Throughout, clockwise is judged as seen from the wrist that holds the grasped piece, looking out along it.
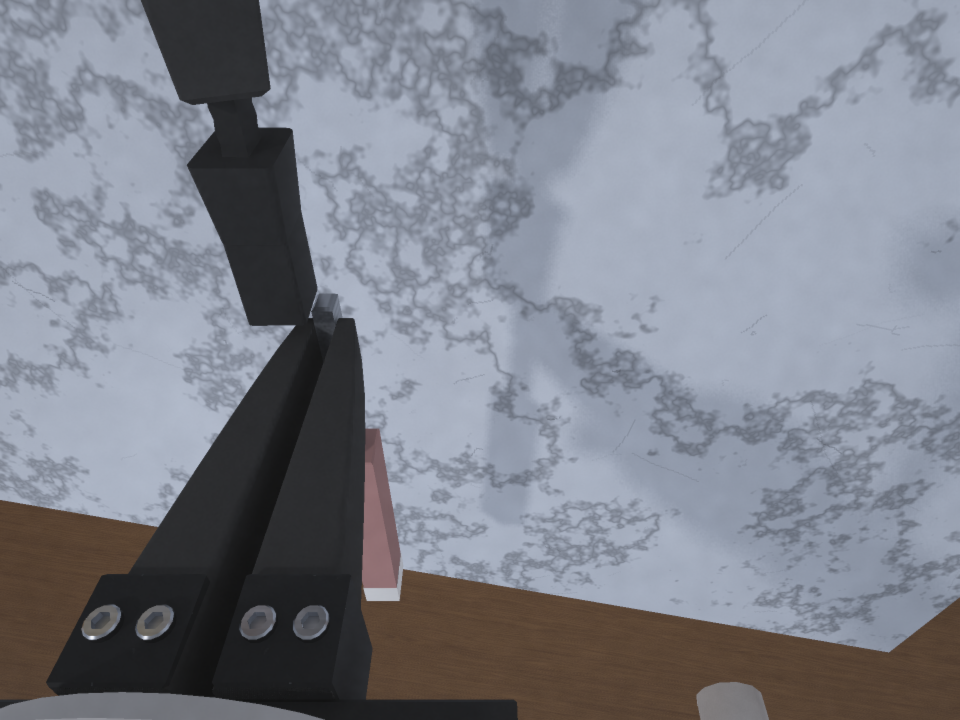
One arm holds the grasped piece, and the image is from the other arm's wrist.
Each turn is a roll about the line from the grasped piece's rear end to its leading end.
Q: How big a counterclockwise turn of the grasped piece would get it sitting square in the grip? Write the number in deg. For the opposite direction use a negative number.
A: 24
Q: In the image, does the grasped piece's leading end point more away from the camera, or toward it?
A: Away
